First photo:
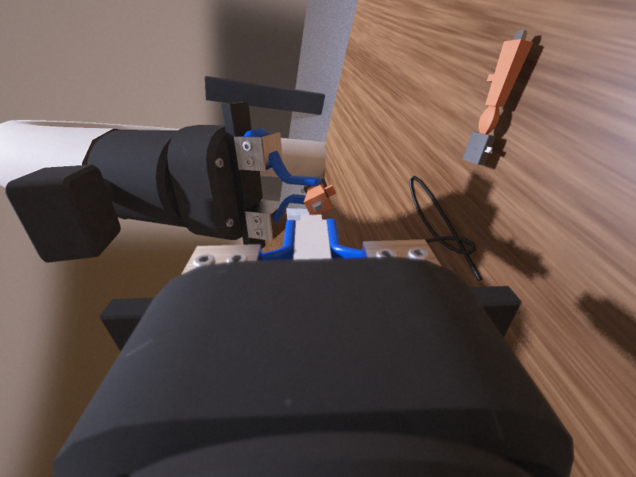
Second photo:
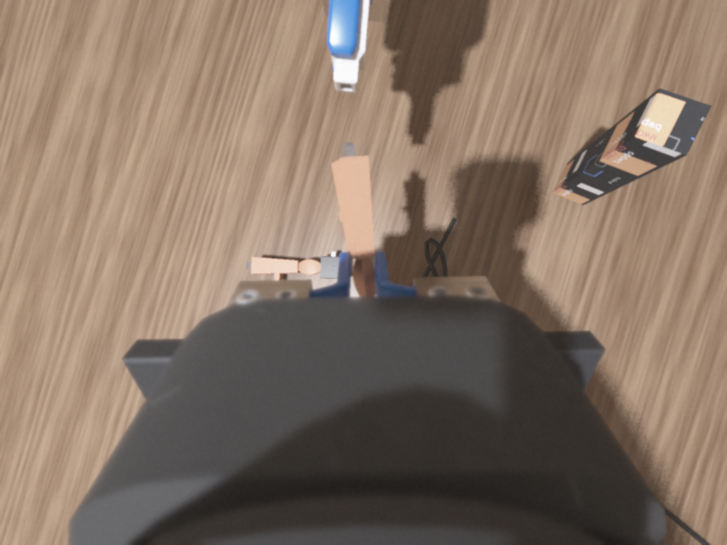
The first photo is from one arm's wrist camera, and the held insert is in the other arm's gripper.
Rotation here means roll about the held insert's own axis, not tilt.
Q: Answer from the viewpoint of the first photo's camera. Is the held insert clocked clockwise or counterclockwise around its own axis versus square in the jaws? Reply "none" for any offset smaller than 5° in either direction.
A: counterclockwise
